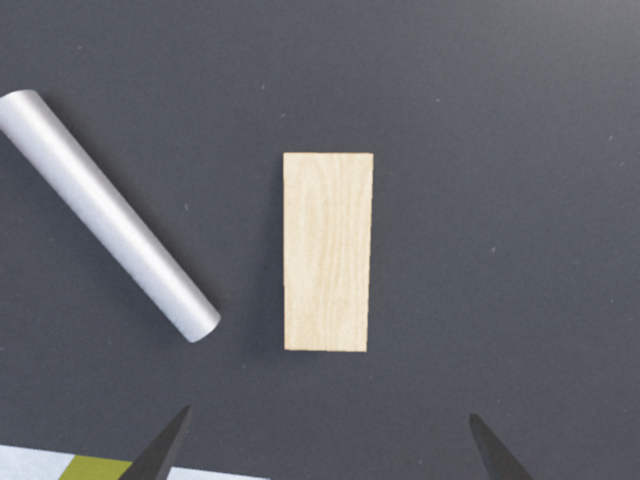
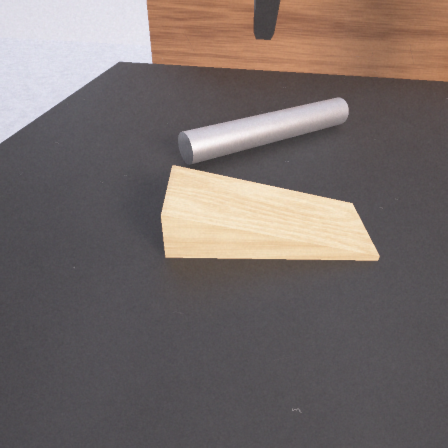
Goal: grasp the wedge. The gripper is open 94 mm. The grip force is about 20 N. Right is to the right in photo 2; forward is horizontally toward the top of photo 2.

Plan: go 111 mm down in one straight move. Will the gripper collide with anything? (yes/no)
yes
